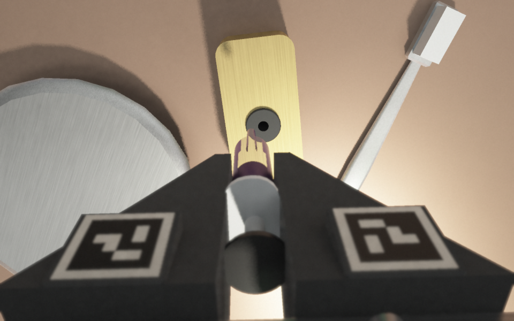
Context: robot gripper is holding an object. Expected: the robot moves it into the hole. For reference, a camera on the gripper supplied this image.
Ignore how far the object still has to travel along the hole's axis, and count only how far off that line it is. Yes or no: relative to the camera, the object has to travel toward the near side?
No
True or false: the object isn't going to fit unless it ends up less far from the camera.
False
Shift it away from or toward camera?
Away
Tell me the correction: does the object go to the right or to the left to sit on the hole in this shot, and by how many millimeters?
To the right, 4.9 millimeters
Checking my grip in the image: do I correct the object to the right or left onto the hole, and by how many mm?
Right, 4.9 mm
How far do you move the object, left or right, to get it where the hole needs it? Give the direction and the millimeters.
4.9 mm right
